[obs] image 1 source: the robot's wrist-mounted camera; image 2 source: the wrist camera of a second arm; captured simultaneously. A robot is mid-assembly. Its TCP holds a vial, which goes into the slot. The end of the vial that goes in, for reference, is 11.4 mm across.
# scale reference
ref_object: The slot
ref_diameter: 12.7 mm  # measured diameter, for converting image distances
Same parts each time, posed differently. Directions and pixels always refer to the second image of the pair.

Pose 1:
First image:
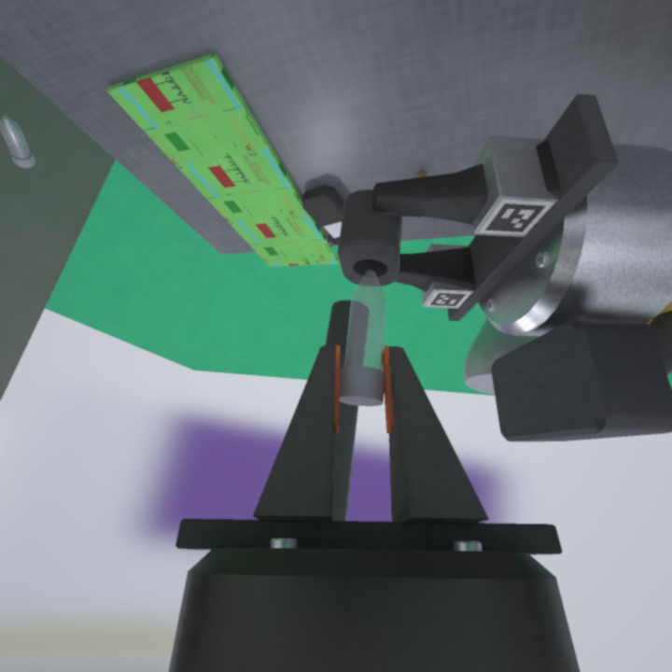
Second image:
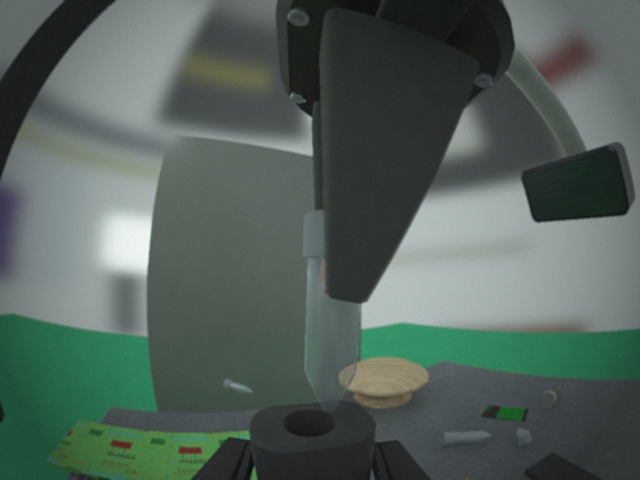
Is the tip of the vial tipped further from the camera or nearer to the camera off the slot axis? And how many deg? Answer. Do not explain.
Further, 1 deg

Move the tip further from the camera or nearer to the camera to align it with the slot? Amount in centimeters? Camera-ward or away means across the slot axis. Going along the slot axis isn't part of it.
0.0 cm

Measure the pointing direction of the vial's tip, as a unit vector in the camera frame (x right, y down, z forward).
[-0.03, 0.99, -0.12]

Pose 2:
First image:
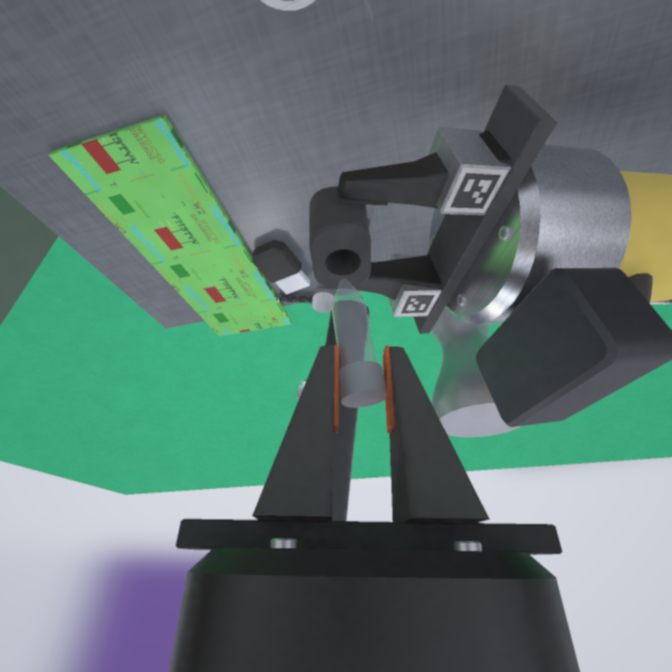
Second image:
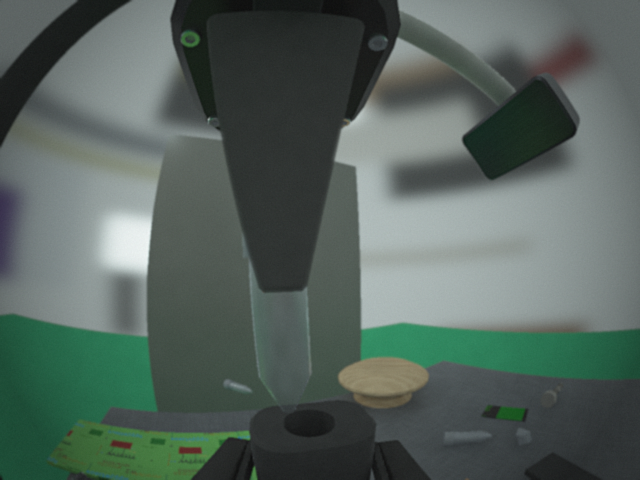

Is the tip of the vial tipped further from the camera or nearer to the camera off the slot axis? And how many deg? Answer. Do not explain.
Further, 5 deg

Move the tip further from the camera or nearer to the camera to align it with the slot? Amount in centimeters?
Further, 0.1 cm

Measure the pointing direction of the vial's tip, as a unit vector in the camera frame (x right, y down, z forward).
[0.04, 1.00, -0.05]
